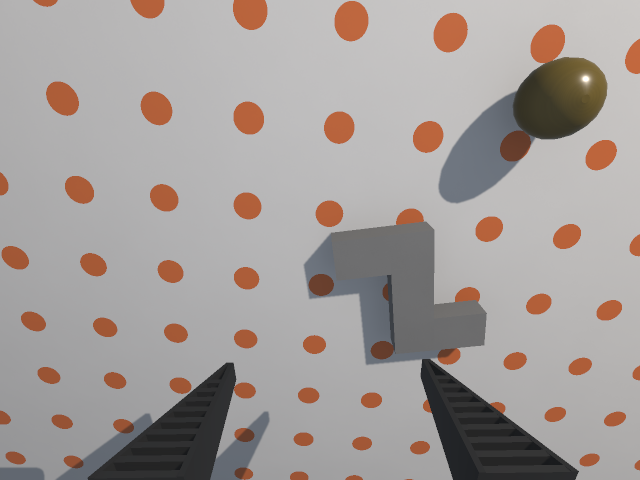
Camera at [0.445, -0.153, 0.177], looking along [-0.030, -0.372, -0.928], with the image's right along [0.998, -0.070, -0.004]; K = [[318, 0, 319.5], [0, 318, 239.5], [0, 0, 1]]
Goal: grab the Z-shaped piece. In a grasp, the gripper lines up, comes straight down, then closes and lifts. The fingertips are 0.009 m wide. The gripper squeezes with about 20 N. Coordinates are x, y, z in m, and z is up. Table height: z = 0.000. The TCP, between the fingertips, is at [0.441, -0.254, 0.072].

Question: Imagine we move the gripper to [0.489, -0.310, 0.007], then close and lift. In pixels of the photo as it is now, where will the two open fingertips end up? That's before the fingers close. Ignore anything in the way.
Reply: [343, 357] and [460, 355]

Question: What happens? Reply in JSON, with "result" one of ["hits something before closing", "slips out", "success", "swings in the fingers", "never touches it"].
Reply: {"result": "never touches it"}

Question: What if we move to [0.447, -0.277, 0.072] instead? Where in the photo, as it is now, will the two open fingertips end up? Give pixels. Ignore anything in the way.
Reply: [256, 409] and [432, 406]

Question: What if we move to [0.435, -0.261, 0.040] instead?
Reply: [240, 335] and [390, 332]

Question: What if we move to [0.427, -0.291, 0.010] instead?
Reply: [246, 343] and [368, 340]
